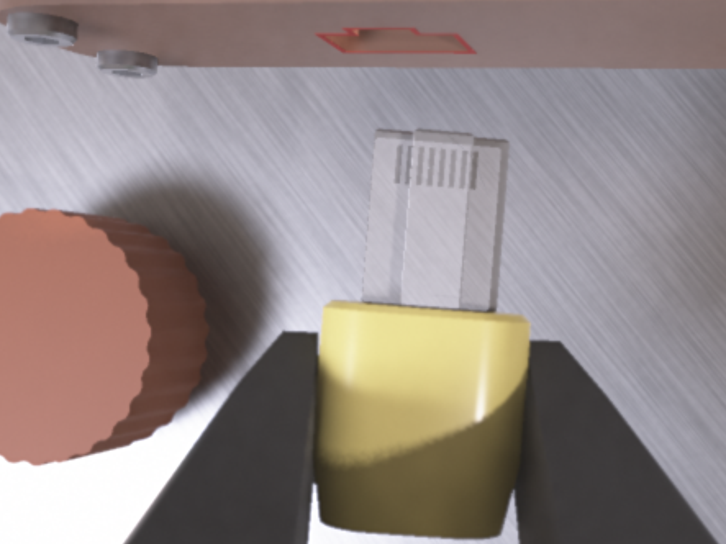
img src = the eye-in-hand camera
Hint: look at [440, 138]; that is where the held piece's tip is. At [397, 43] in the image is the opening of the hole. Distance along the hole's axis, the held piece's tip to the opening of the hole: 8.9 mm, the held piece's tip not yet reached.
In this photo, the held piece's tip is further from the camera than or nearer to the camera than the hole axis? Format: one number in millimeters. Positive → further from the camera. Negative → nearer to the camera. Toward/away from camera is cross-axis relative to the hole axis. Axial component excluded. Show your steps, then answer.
Leading end at [440, 138], hole at [397, 43]
Gap along the axis ≈ 8.9 mm
Pushed straight in, it lands at [445, 38]
Its miss has a component of 7.9 px nearer to the camera
Scale that way ≈ 2.38 px/mm
Offset = 7.9 / 2.38 = 3.3 mm
Answer: -3.3
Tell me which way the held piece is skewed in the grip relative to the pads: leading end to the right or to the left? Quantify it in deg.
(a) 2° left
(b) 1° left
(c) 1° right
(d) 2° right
d
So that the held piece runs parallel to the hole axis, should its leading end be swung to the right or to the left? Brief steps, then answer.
Leading end at [440, 138]
30 mm back along its center line: [413, 477]
If it were straight, that would be at [423, 478]
The difference has a component of 9.4 px to the left
At about 11.37 px/mm, that's 9.4 / 11.37 = 0.8 mm
Its rear end leans asin(0.8 / 30) = 2° that way, so its leading end points to the right
Answer: left
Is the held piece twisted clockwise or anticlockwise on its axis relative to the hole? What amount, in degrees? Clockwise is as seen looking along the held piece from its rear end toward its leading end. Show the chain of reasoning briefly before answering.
Across its leading end, its midline runs from [375, 132] to [505, 144]
Matched to the hole, that would run from [377, 135] to [504, 141]
So it's rolled about 17° clockwise
Answer: clockwise, 17°
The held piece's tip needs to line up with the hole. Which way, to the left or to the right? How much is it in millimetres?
left, 4.3 mm
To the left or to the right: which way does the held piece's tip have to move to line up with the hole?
left
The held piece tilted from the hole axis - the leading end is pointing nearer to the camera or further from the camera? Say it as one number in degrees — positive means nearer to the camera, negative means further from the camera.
0
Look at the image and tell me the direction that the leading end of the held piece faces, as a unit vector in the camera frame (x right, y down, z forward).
[0.08, -1.00, 0.02]
